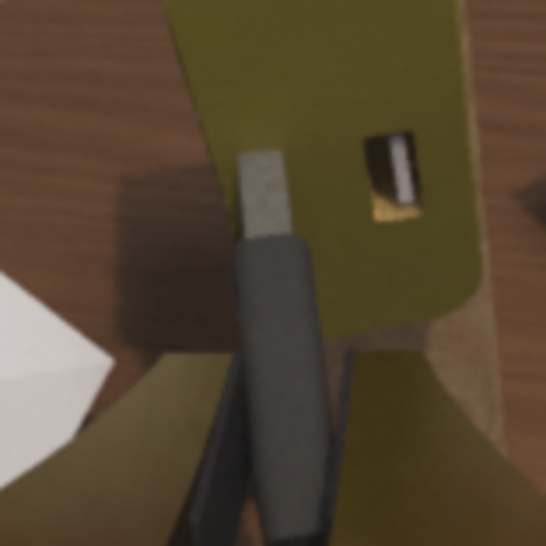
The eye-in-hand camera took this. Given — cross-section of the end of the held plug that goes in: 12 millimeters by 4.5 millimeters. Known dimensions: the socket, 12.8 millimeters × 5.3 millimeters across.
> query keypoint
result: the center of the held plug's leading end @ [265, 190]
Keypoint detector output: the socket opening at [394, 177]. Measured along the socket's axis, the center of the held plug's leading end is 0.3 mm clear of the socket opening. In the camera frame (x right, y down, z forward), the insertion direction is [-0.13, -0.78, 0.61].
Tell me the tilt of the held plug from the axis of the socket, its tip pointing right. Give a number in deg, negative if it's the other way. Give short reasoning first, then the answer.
Tip at [265, 190]
30 mm back along its center line: [292, 434]
If it were straight, that would be at [284, 431]
The difference has a component of 8.1 px right
At about 11.15 px/mm, that's 8.1 / 11.15 = 0.7 mm
Its tail end leans asin(0.7 / 30) = 1° that way, so its tip points left
=> -1
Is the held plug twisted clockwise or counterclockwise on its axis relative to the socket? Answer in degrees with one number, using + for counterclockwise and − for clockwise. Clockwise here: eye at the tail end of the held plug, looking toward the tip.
-5
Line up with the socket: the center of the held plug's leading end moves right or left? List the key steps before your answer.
Tip at [265, 190], socket at [394, 177]
Gap along the axis ≈ 0.3 mm
Pushed straight in, it lands at [265, 188]
Its miss has a component of 129.3 px left
Scale that way ≈ 9.65 px/mm
Offset = 129.3 / 9.65 = 13.4 mm
=> right
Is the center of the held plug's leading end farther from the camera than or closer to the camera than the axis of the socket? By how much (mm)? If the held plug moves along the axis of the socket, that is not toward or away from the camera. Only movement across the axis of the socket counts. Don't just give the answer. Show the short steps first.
Tip at [265, 190], socket at [394, 177]
Gap along the axis ≈ 0.3 mm
Pushed straight in, it lands at [265, 188]
Its miss has a component of 2.8 px closer to the camera
Scale that way ≈ 6.73 px/mm
Offset = 2.8 / 6.73 = 0.4 mm
=> closer, 0.4 mm
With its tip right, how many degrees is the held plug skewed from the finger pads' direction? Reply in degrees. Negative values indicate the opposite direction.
-8
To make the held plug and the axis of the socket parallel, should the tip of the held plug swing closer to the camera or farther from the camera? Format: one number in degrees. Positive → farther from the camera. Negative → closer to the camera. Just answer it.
1
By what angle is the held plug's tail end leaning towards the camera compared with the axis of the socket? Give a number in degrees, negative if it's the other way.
-1
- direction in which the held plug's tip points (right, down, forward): [-0.16, -0.79, 0.59]
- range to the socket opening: 14.4 cm
